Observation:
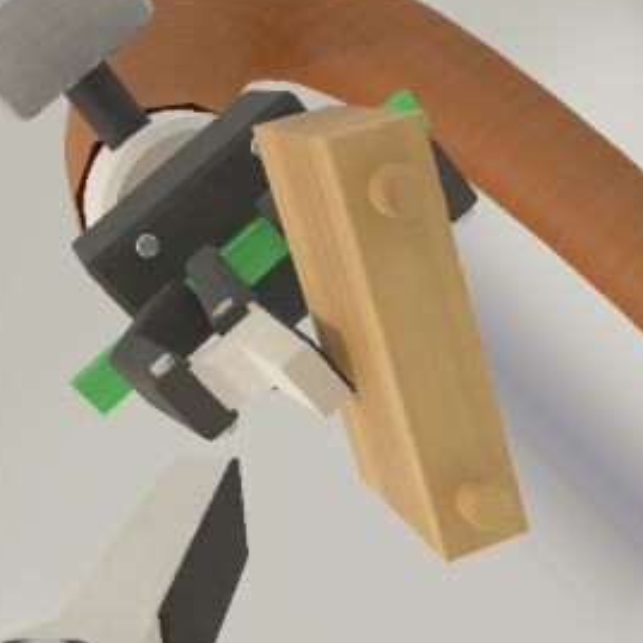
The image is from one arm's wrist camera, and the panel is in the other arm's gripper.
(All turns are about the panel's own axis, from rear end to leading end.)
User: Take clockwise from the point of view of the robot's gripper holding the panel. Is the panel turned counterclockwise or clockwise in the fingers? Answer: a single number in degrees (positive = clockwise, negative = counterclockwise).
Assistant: -24
